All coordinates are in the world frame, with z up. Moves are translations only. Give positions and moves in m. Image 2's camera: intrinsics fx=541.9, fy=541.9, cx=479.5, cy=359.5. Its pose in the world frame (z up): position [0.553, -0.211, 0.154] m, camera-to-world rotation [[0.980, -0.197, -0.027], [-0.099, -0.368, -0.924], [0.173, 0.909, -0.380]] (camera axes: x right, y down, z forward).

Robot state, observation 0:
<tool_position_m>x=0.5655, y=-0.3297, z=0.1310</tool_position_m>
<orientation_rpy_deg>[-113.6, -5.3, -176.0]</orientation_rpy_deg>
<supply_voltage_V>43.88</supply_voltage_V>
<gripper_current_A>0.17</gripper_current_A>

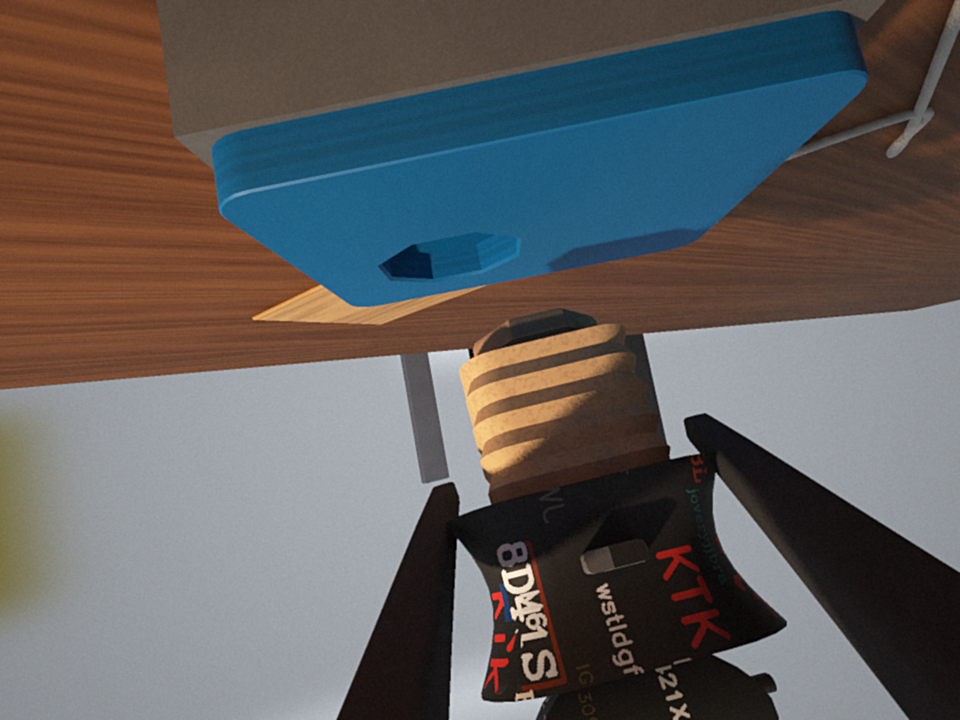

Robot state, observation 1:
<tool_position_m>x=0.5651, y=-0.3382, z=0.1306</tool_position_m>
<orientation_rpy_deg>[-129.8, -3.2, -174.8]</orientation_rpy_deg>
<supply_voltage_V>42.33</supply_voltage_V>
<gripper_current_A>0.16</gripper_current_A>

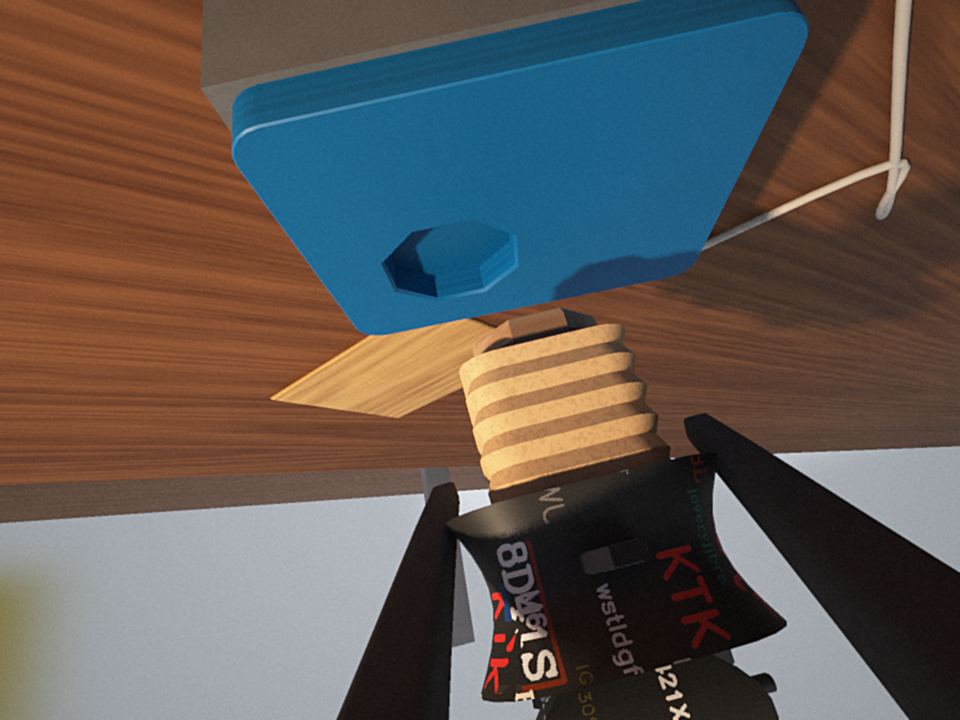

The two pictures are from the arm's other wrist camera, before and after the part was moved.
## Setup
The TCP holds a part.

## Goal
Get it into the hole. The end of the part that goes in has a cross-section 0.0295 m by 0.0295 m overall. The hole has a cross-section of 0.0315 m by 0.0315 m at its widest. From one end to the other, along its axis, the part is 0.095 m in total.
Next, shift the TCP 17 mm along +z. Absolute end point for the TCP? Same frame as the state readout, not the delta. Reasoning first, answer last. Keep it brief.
Now at x=0.5651, y=-0.3382, z=0.1306
Move by x=0.0000, y=0.0000, z=0.0170
x: 0.5651 + 0.0000 = 0.5651
y: -0.3382 + 0.0000 = -0.3382
z: 0.1306 + 0.0170 = 0.1476
=> x=0.5651, y=-0.3382, z=0.1476
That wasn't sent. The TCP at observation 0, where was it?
x=0.5655, y=-0.3297, z=0.1310
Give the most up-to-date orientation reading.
[-129.8, -3.2, -174.8]
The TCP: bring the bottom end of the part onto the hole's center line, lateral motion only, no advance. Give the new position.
x=0.5496, y=-0.3319, z=0.1306
